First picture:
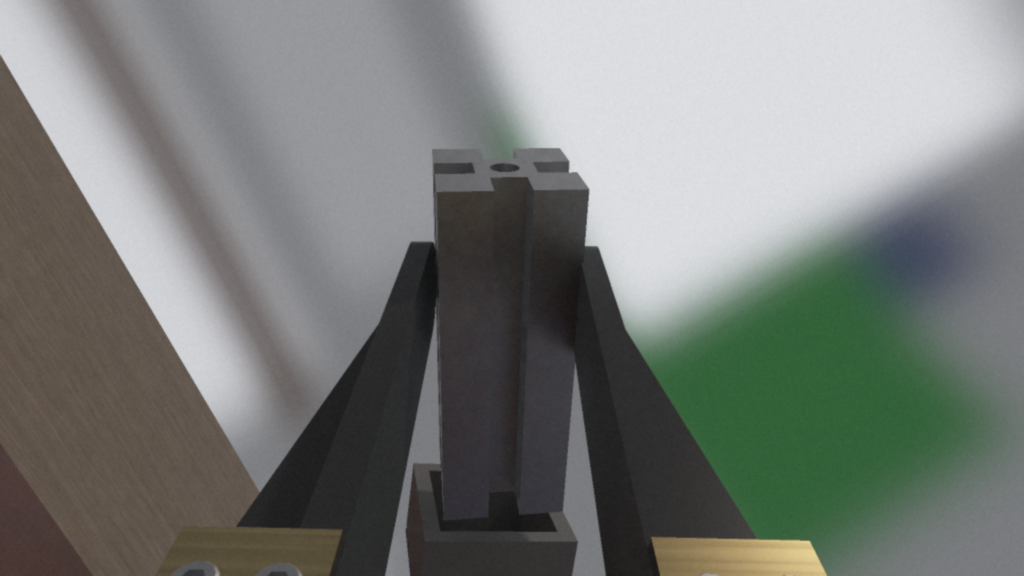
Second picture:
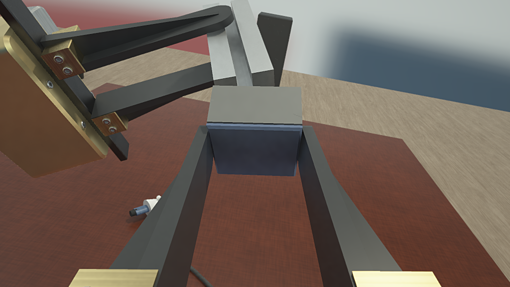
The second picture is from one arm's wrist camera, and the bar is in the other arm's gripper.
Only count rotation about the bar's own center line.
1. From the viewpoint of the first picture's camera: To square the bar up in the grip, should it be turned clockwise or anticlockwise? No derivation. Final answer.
Clockwise
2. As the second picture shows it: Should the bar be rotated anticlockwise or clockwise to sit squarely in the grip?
Anticlockwise
